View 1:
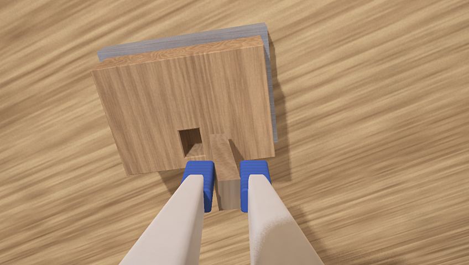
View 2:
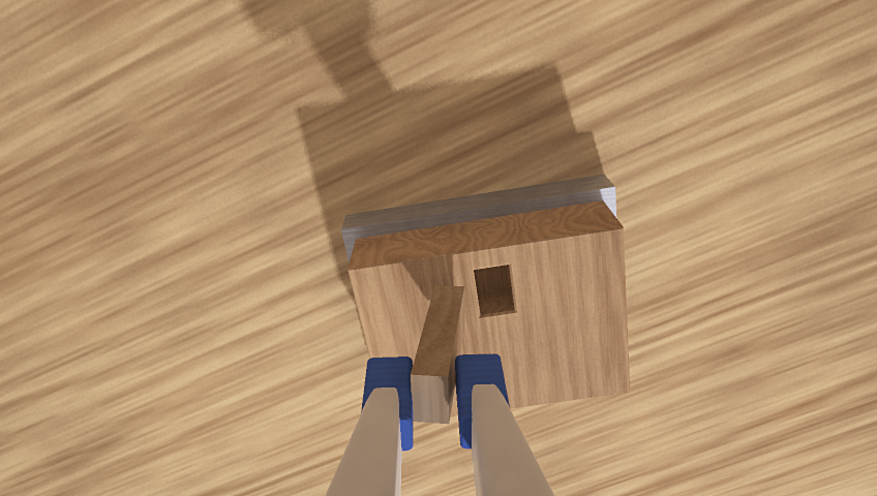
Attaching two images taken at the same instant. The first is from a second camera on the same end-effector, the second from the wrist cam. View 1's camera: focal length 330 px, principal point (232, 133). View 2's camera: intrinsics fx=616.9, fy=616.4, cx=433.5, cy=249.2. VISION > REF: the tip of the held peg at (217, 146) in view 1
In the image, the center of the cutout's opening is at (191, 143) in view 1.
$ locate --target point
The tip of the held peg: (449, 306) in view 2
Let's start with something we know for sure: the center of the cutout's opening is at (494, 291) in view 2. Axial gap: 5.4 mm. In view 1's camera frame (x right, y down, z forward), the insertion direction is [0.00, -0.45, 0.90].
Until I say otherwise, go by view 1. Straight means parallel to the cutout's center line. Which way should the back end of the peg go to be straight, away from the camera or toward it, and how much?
Away from the camera, 3 degrees.
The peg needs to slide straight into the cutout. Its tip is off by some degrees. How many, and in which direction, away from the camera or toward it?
3 degrees, away from the camera.
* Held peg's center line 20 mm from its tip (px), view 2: (440, 349)
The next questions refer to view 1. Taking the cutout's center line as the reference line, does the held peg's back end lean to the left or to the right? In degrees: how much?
8° right
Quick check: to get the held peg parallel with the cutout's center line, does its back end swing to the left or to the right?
Left
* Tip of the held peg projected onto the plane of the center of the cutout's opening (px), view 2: (449, 296)
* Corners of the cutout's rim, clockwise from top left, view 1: (178, 131), (199, 128), (204, 155), (185, 157)
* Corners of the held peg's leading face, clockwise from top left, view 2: (434, 285), (464, 286), (464, 327), (435, 325)
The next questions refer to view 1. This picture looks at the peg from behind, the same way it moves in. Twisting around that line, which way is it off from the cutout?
Clockwise.
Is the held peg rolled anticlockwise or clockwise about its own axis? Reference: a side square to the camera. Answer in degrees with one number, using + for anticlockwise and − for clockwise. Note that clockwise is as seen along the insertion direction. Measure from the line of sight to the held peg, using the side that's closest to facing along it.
-10
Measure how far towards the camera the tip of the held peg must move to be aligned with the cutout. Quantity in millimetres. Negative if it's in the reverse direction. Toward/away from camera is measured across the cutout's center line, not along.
-3.5
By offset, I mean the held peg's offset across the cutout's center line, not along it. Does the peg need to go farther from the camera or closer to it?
Farther from the camera, by 3.5 mm.
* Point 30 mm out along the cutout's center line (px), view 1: (183, 179)
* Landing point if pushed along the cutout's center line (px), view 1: (218, 140)
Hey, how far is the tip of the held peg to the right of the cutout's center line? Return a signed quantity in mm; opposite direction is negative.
12.0
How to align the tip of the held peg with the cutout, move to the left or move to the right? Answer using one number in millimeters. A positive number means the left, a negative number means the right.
12.0
